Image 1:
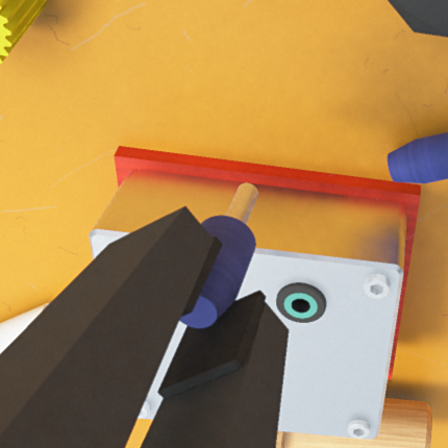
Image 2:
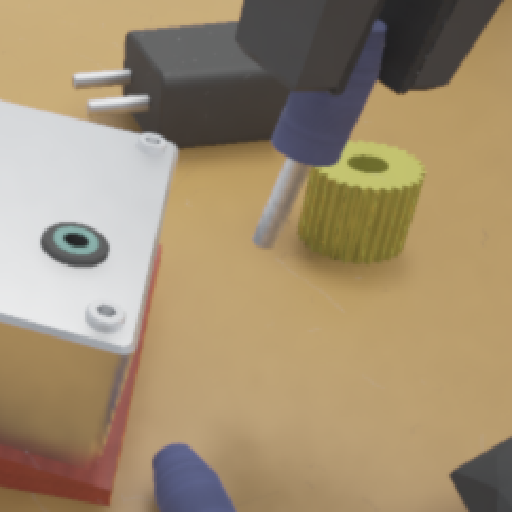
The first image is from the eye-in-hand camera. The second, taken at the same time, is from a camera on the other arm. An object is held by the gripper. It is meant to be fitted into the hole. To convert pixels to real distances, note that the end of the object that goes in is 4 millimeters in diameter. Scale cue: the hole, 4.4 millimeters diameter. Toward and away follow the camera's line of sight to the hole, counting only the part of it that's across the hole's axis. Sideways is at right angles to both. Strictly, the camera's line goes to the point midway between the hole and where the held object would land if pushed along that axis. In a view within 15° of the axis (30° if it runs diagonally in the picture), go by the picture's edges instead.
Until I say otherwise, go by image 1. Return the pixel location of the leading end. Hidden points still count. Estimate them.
(248, 190)
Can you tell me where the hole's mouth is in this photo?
(300, 305)
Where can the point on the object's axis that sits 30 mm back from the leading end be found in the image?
(208, 280)
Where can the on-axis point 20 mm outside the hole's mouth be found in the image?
(286, 369)
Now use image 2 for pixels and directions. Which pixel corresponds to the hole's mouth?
(76, 240)
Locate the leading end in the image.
(262, 244)
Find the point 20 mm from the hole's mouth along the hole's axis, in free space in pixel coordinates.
(101, 129)
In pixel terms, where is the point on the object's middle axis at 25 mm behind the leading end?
(323, 107)
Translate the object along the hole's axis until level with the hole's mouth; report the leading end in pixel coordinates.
(260, 250)
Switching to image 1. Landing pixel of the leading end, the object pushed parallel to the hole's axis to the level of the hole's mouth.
(249, 187)
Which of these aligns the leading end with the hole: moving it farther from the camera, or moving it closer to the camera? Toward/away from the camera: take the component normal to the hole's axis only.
farther
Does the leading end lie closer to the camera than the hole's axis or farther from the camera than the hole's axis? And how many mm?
closer, 26.8 mm
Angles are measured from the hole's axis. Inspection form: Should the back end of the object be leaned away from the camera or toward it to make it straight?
The back end should be leaned 1.6° away from the camera.
